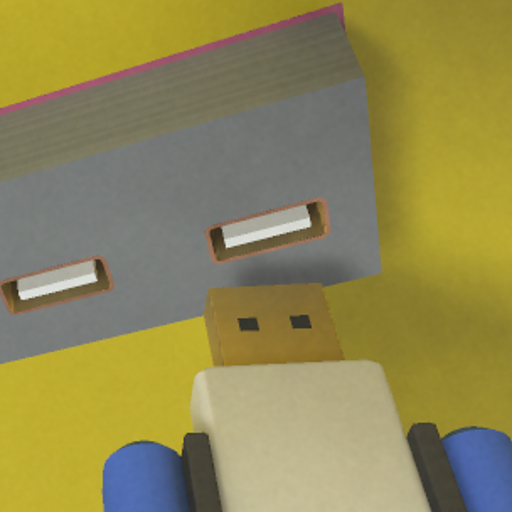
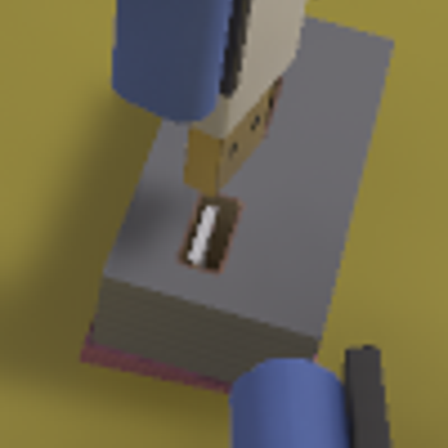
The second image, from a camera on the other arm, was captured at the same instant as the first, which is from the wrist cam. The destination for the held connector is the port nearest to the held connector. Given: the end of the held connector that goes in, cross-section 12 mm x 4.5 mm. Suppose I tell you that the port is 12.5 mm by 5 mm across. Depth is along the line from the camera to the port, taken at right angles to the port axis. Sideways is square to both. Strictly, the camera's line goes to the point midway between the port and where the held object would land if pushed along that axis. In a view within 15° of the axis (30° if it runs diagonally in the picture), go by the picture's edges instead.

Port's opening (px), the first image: (267,231)
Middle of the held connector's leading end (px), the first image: (261,298)
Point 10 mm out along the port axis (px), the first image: (284,291)
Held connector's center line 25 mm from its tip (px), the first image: (310,493)
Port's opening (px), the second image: (210,231)
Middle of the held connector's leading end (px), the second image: (222,162)
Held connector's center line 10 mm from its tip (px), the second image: (232,100)
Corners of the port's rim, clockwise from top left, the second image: (203,191), (241,202), (218,273), (179,261)
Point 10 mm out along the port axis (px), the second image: (224,175)
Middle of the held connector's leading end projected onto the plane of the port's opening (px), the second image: (209,216)
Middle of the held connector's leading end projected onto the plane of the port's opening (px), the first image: (246,241)
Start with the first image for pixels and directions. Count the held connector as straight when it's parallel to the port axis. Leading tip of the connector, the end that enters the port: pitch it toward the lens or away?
Away
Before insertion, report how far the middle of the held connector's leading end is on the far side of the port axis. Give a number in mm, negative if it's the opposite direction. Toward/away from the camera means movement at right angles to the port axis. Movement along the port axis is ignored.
0.6
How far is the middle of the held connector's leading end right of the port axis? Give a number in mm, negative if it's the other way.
-2.5
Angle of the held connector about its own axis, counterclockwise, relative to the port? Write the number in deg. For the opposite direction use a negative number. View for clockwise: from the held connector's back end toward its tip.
-16.1
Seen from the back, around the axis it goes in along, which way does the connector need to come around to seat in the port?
Counterclockwise
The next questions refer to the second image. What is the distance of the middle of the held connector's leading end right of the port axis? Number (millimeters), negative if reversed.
-0.5
